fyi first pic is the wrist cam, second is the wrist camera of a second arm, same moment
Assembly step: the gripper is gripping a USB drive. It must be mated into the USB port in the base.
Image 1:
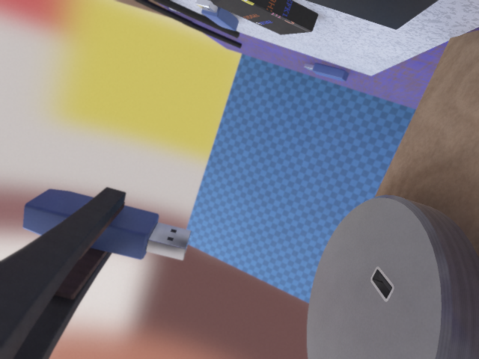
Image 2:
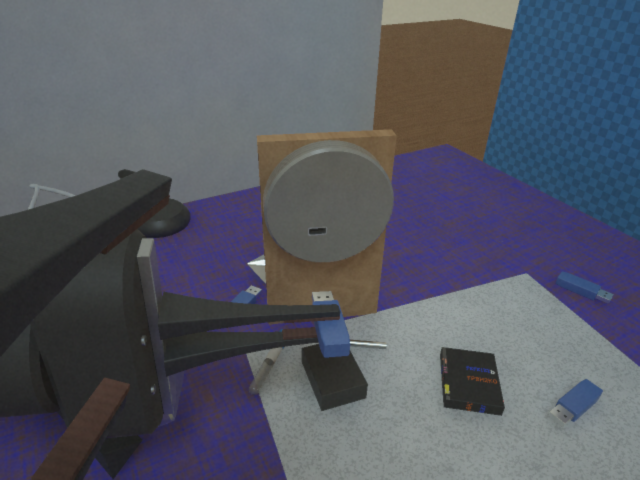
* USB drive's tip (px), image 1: (187, 244)
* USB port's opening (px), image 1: (381, 283)
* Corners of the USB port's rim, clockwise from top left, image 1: (377, 268), (392, 287), (386, 299), (371, 279)
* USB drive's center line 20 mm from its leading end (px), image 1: (127, 229)
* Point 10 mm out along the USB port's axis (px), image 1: (357, 276)
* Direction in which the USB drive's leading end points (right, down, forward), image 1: [0.96, 0.26, 0.09]
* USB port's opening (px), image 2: (317, 231)
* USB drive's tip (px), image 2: (321, 294)
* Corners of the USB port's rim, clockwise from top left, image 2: (309, 228), (325, 227), (325, 233), (309, 234)
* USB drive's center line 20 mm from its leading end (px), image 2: (327, 315)
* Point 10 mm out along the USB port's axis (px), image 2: (319, 238)
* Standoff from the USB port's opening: 74.4 mm
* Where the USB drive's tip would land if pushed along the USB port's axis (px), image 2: (304, 229)
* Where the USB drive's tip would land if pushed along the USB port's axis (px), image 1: (391, 304)

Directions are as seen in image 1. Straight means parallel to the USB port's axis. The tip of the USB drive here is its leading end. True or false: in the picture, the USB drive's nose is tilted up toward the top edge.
True

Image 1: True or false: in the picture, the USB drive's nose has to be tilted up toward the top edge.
False

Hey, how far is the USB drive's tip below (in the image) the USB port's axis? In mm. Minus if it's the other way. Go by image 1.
6.2

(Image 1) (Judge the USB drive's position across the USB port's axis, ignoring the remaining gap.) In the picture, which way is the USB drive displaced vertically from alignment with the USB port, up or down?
Down

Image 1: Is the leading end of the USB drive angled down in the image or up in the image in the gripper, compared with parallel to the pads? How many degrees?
1° up

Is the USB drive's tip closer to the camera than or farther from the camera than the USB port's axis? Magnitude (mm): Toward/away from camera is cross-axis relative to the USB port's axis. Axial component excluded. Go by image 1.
7.5 mm closer

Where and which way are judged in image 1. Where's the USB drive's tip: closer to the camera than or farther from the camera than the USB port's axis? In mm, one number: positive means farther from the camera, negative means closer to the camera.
-7.5

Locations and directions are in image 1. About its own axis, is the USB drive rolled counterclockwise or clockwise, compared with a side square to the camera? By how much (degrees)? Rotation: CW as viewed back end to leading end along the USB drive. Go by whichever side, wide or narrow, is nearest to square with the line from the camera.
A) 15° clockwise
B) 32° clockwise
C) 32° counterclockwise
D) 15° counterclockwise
B

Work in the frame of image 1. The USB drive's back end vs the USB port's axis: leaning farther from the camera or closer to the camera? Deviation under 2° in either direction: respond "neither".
neither

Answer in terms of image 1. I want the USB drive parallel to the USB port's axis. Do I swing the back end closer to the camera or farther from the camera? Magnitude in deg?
1° closer

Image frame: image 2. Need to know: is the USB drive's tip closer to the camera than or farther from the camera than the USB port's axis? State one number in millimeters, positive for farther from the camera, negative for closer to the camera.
-4.2
